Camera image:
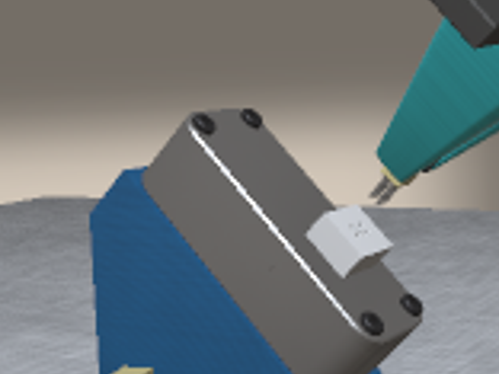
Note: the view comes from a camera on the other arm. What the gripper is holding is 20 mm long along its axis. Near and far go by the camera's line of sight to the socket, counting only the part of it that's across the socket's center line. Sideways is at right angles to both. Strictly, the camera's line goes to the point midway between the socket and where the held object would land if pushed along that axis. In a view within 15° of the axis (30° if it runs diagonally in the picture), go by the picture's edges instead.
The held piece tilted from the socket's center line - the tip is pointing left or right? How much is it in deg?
Unclear from this view: probably between 8.0 degrees left and 21.0 degrees right. I'd look again from closer, or from another side.

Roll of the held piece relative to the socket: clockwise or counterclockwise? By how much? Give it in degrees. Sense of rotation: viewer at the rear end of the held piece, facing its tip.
Can't tell exactly from this view: somewhere between 27.0 degrees clockwise and 35.0 degrees counterclockwise. A closer look or another angle would help.

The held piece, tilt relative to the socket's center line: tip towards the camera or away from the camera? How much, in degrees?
Can't tell exactly from this view: probably between 28.0 degrees towards and 8.0 degrees away. A closer look or another angle would help.

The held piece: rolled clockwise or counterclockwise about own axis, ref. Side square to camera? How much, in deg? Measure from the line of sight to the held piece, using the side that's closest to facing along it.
Hard to tell from this view: somewhere between 22.0 degrees clockwise and 39.0 degrees counterclockwise. I'd look again from closer, or from another side.
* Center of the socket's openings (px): (359, 229)
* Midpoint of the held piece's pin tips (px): (377, 199)
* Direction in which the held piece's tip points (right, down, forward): [-0.57, 0.73, 0.37]
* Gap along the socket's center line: 9.7 mm
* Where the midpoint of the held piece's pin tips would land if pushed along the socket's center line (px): (354, 224)
